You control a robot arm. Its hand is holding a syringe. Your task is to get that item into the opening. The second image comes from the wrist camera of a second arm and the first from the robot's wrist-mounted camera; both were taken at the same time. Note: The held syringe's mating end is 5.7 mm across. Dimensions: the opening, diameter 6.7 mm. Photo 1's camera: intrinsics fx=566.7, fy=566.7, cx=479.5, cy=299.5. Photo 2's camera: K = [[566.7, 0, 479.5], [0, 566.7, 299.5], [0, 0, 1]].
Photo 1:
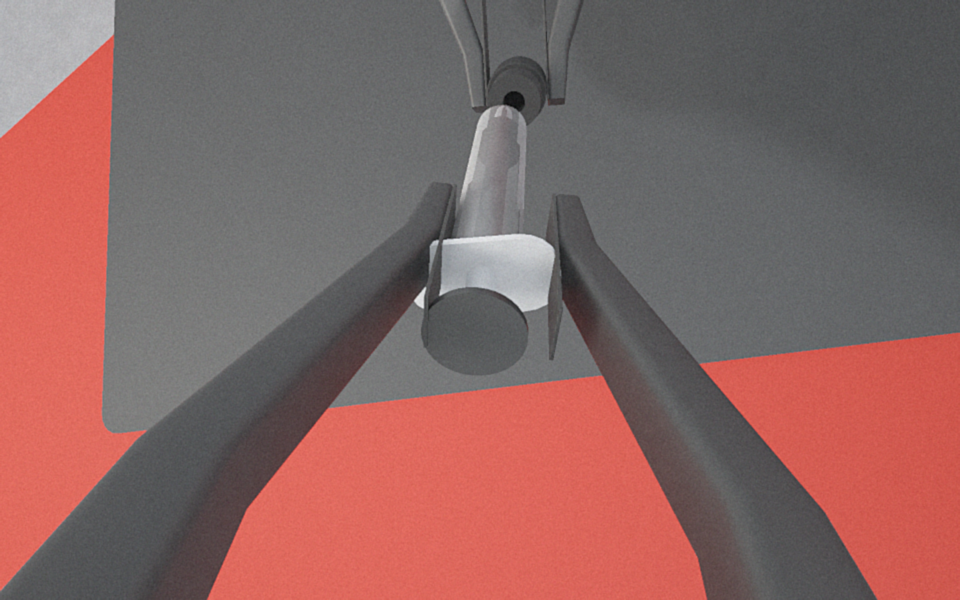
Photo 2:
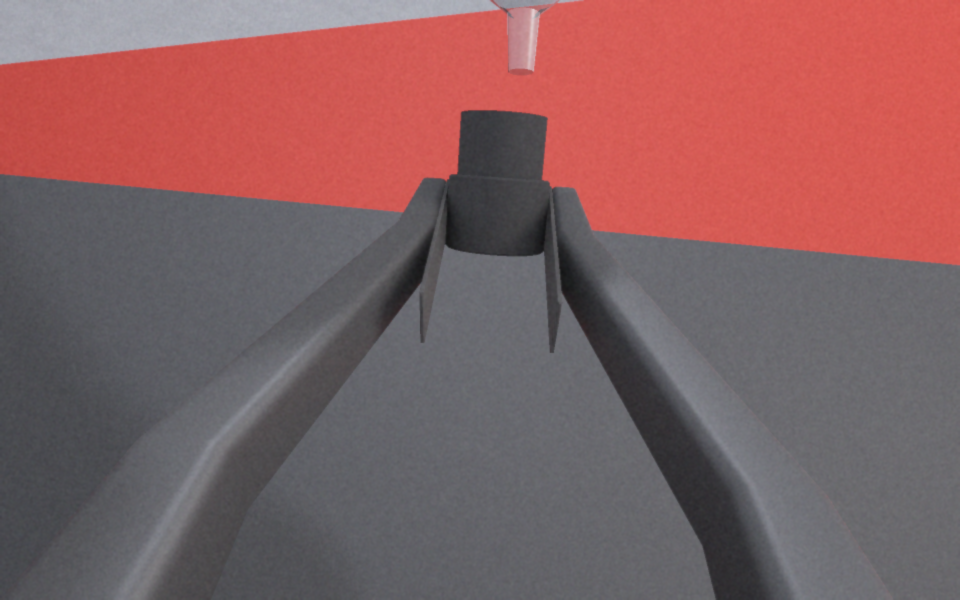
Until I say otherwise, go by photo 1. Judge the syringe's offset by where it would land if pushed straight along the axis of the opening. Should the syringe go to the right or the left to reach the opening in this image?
The right
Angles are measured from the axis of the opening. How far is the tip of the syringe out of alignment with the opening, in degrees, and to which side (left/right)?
3 degrees, left
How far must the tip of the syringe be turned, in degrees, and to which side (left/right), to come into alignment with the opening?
3 degrees, right
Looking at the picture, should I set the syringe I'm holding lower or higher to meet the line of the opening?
higher
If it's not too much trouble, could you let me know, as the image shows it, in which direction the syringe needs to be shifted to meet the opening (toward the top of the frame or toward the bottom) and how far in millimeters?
Toward the top of the frame, 1.6 mm
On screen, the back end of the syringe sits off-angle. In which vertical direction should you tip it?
Up
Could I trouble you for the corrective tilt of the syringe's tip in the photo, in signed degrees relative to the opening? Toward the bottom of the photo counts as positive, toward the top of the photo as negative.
+5°
